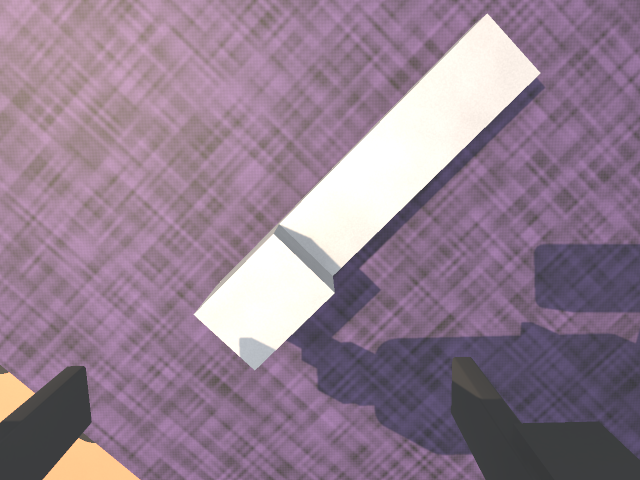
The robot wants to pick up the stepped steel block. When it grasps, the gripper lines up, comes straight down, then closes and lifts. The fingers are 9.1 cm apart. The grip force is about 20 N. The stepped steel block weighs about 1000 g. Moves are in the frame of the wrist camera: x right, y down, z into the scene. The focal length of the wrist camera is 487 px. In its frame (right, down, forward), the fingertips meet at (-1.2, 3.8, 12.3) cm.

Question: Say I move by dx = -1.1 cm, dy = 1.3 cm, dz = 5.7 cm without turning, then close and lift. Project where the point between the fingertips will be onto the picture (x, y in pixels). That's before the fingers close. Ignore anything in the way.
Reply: (256, 377)

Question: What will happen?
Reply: The fingers miss it, and close on air.

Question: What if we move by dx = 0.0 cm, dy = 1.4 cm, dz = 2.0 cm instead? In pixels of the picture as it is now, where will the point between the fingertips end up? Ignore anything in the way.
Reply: (277, 415)

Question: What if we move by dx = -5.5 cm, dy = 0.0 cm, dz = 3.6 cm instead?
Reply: (113, 354)

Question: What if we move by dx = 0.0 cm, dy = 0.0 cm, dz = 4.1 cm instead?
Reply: (282, 351)

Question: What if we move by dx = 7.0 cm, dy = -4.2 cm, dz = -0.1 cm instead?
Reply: (551, 224)

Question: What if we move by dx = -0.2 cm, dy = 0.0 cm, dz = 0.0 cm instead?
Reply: (263, 388)

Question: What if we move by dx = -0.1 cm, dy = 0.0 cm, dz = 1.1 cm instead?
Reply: (269, 376)

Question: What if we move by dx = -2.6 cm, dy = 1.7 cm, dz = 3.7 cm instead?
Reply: (203, 407)

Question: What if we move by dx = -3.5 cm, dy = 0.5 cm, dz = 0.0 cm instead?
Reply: (131, 406)
